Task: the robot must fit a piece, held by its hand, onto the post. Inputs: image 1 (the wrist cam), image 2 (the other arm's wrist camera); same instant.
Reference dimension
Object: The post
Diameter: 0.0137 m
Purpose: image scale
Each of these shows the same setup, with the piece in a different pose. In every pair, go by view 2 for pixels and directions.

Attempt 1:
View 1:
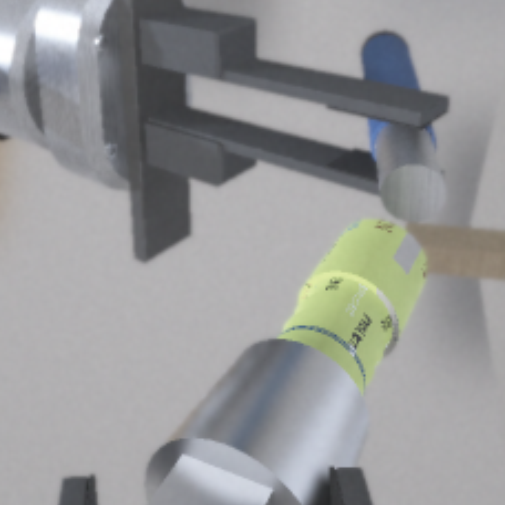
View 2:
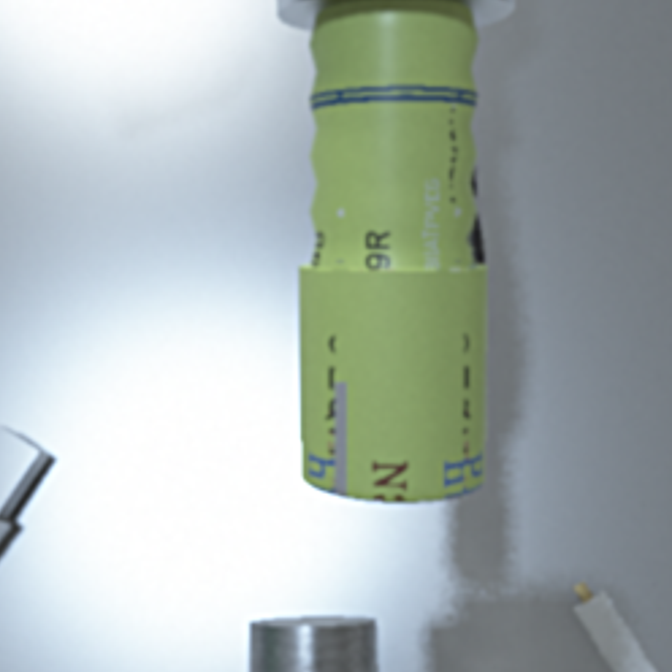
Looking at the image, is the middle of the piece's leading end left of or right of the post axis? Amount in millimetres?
9 mm right
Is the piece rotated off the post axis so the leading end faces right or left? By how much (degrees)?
1.7 degrees left
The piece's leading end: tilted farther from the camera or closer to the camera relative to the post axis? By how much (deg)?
18.6 degrees farther
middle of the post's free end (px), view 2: (312, 620)
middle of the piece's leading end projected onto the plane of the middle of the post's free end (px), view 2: (396, 624)
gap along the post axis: 14 mm

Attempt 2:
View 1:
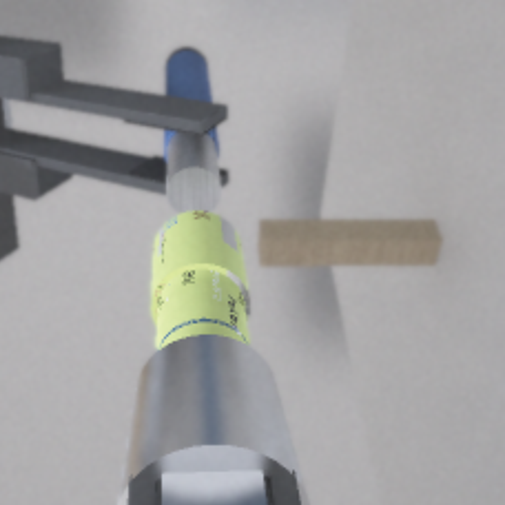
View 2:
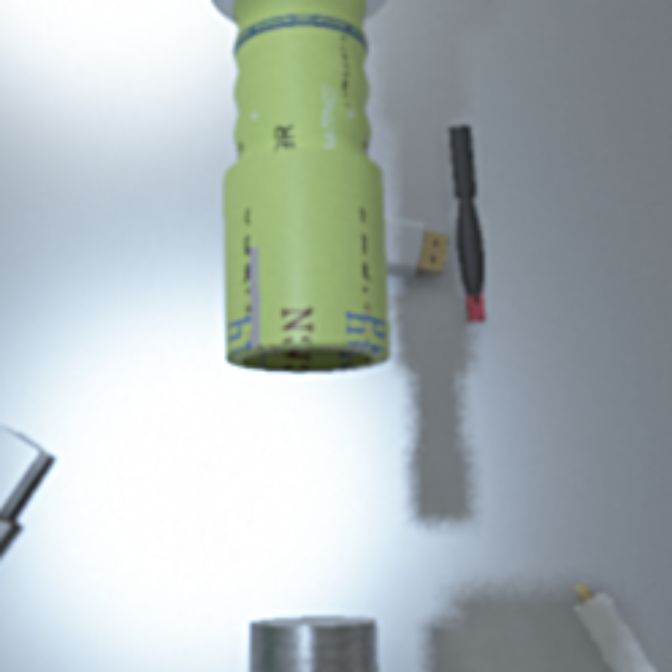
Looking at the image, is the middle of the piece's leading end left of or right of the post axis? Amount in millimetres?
0 mm
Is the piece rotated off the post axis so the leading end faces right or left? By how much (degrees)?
0.0 degrees
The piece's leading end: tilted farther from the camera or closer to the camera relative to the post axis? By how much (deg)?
0.0 degrees
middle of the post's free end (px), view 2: (312, 620)
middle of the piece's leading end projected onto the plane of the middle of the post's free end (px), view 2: (312, 620)
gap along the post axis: 28 mm

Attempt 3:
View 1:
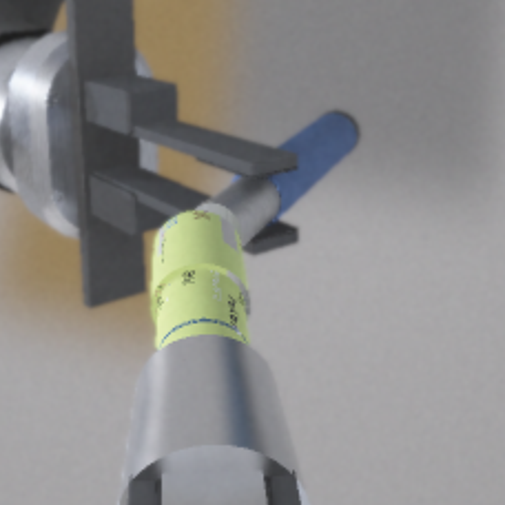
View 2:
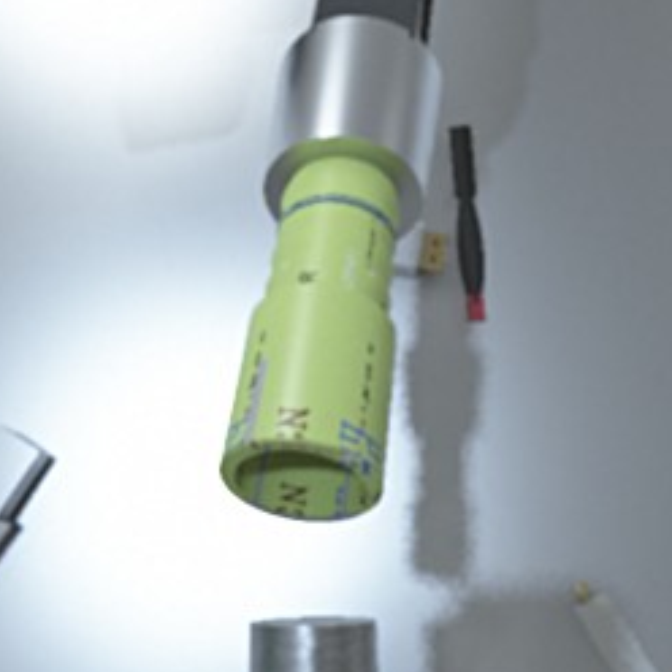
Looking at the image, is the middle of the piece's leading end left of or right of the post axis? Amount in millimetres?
1 mm left
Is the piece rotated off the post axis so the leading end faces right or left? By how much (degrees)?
8.4 degrees left
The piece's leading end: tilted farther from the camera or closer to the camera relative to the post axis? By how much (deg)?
26.3 degrees closer
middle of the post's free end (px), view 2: (312, 620)
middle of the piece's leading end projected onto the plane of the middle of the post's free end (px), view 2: (301, 618)
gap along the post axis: 14 mm

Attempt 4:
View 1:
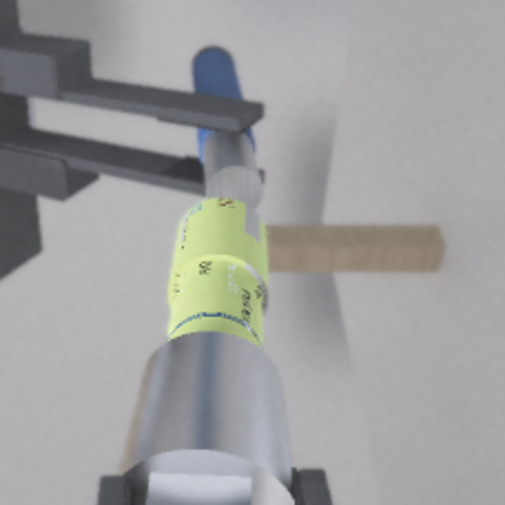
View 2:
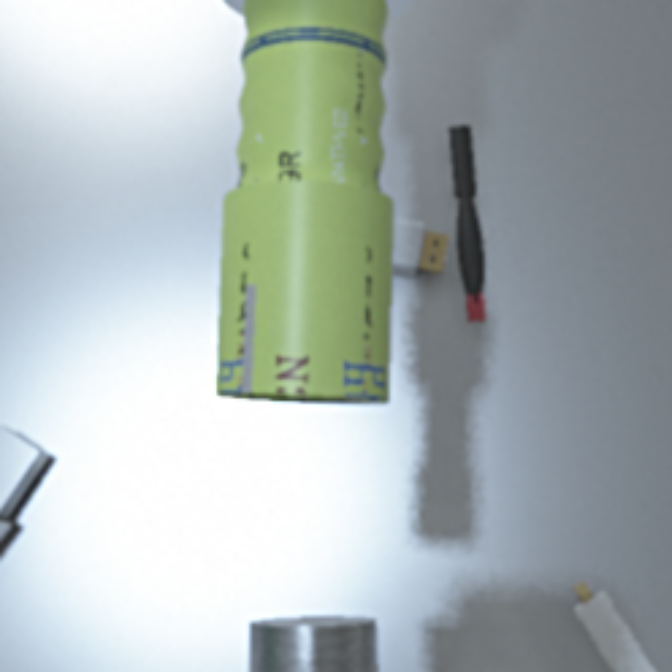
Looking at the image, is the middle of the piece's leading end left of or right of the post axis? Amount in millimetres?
1 mm left
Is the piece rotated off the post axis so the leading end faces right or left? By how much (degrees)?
3.2 degrees left
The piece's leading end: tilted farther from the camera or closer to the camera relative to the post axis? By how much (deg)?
5.5 degrees farther
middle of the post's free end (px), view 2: (312, 620)
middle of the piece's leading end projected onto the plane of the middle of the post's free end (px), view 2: (305, 623)
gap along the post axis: 23 mm

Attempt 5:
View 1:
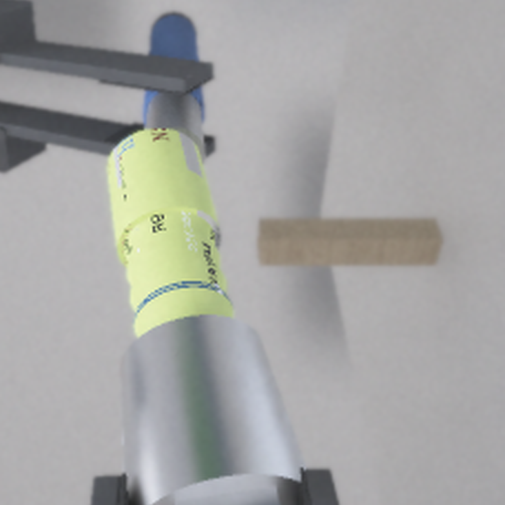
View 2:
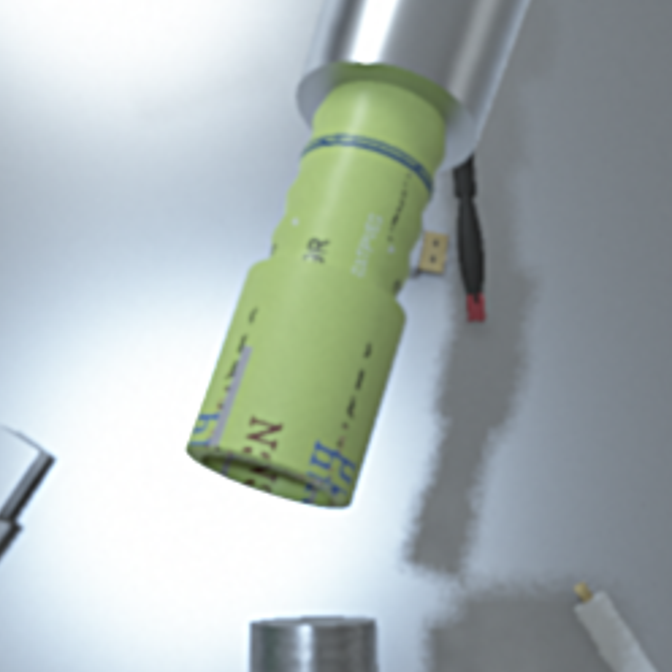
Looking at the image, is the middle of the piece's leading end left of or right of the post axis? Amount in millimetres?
5 mm left
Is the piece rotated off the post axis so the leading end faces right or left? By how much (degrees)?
18.7 degrees left
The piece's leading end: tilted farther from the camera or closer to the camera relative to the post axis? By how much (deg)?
8.0 degrees closer
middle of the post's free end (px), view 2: (312, 620)
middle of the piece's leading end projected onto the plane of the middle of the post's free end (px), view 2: (267, 624)
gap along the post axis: 14 mm

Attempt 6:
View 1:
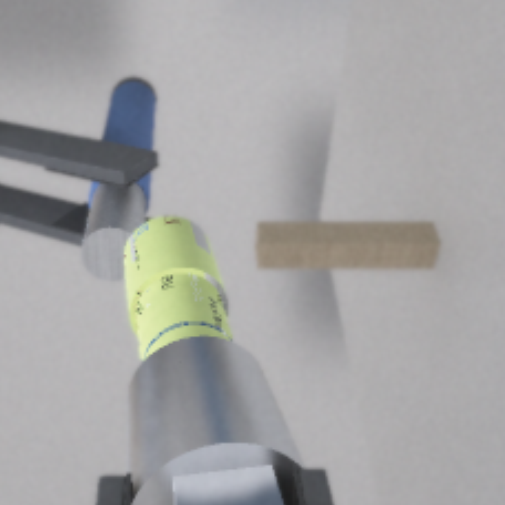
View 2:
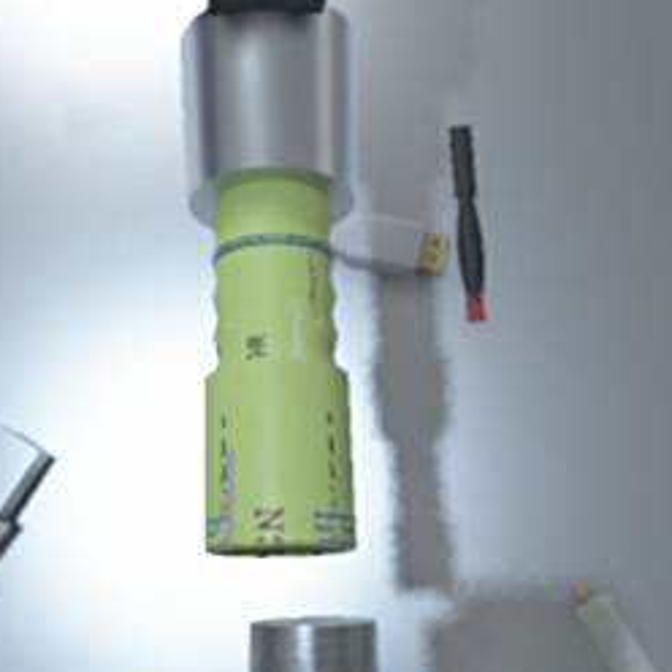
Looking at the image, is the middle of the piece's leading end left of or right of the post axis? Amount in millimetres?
3 mm left
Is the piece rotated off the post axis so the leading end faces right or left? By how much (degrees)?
0.7 degrees right
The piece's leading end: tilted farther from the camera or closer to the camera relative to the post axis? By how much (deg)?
6.4 degrees closer
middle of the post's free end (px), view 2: (312, 620)
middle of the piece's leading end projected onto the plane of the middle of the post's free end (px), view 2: (281, 612)
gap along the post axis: 7 mm
